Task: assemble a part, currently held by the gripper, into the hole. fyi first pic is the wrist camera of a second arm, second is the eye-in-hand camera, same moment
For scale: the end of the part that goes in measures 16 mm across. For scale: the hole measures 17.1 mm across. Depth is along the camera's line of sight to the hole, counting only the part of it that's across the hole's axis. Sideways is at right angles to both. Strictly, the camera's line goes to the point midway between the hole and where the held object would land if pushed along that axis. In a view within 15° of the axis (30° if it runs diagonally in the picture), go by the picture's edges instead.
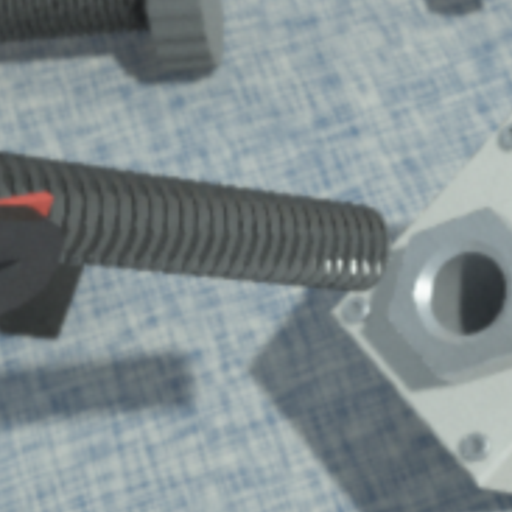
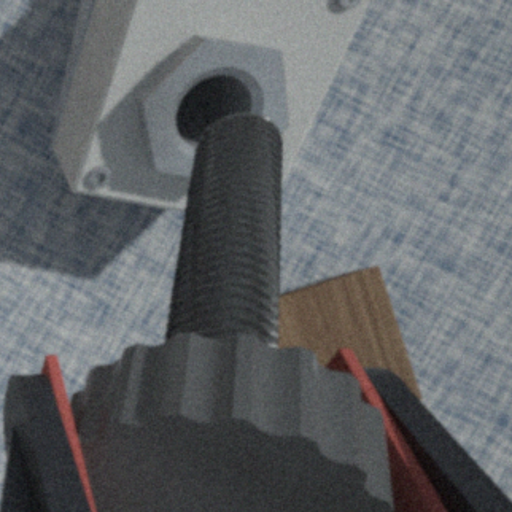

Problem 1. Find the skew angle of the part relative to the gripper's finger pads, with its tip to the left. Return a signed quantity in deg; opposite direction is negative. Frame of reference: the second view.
-22.1
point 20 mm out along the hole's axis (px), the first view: (416, 269)
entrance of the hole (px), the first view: (463, 291)
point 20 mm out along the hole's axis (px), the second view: (241, 129)
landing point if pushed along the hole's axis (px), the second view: (196, 119)
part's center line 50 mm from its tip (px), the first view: (111, 218)
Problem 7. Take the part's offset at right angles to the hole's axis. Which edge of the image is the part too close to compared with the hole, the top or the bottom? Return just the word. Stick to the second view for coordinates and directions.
bottom
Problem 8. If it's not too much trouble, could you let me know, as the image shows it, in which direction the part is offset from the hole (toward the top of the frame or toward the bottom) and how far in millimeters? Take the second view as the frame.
Toward the bottom of the frame, 1.3 mm
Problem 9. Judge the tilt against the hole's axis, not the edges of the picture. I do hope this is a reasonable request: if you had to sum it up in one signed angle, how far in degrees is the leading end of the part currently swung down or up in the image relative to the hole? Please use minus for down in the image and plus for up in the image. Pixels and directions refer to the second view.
+17.1°
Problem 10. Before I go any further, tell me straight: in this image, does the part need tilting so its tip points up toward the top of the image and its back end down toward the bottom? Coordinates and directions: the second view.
No
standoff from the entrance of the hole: 32.4 mm
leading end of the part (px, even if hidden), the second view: (237, 147)
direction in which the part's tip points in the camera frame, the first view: [0.70, 0.07, 0.71]
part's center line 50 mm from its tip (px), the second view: (223, 296)
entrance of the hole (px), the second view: (215, 114)
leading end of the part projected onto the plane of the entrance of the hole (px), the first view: (445, 285)
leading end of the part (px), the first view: (365, 249)
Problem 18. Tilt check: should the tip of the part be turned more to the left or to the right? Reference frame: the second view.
left
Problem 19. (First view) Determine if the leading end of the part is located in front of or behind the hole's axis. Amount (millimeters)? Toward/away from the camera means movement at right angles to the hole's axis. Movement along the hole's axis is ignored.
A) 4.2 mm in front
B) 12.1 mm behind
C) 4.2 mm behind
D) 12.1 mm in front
C
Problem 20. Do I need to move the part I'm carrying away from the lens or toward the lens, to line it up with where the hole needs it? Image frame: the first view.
I need to move it toward the lens.
